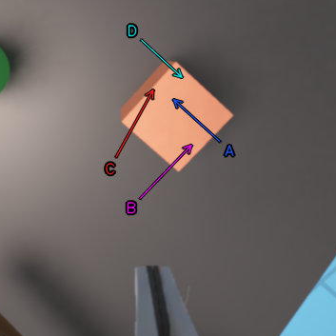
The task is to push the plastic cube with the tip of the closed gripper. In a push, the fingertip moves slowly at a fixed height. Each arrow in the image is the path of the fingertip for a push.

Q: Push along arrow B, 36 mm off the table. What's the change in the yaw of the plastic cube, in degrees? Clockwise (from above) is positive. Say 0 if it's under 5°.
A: -29
